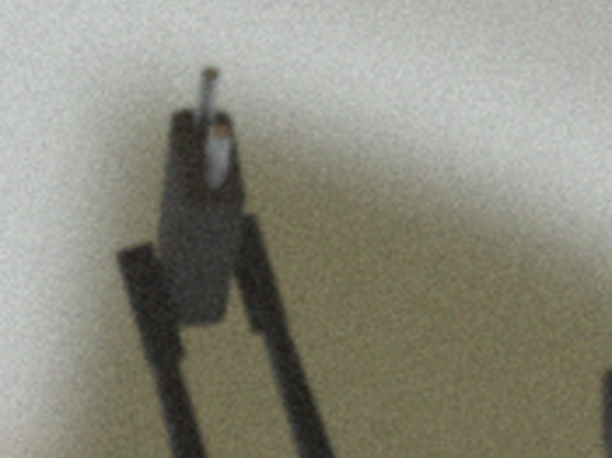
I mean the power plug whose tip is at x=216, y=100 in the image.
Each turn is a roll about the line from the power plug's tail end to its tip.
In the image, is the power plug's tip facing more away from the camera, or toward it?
Toward
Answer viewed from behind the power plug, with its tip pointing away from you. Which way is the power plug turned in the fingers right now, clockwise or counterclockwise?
Counterclockwise
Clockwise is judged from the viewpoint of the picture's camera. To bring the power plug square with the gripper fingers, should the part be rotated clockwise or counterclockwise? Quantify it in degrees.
Counterclockwise, 18 degrees
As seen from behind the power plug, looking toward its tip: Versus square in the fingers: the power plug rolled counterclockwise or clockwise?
Counterclockwise
